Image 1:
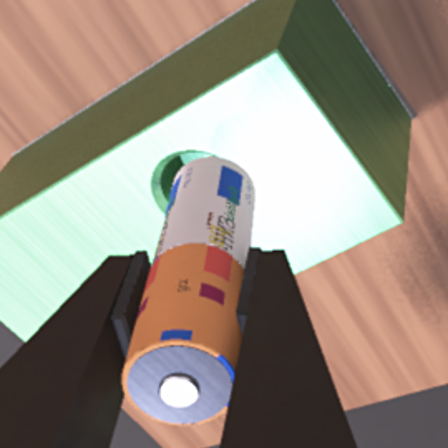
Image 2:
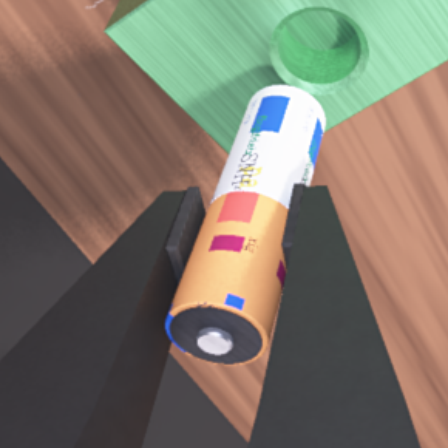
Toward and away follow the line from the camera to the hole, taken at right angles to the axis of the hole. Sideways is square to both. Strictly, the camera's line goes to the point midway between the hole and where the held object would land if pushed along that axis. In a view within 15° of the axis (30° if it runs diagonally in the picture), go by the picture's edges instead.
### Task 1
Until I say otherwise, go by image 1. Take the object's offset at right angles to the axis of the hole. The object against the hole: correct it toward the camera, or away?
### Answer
away
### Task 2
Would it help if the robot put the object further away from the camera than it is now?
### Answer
Yes
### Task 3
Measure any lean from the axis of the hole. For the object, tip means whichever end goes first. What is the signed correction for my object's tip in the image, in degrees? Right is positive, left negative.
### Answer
6°
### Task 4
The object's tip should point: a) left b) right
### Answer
b
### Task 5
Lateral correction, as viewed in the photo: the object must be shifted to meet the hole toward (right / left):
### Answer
Left
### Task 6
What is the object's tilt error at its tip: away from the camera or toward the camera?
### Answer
The tip is off by 7° away from the camera.
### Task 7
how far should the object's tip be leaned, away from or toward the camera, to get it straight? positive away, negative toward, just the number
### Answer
-7°
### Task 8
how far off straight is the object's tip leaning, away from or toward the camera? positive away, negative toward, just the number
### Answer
+7°
